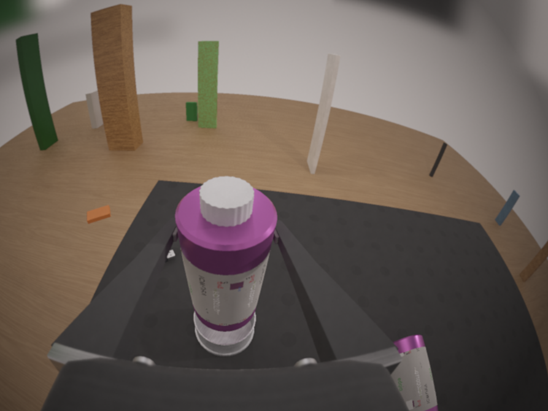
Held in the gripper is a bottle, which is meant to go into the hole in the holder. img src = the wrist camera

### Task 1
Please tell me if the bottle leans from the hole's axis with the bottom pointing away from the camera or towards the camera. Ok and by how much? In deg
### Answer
0 degrees
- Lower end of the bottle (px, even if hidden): (224, 304)
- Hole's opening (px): (224, 316)
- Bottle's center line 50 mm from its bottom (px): (225, 274)
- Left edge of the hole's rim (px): (194, 315)
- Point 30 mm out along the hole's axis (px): (224, 303)

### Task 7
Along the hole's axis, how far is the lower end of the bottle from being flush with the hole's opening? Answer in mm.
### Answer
Unclear from this far: probably 14 to 41 mm. A closer look would settle it.
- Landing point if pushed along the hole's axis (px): (224, 318)
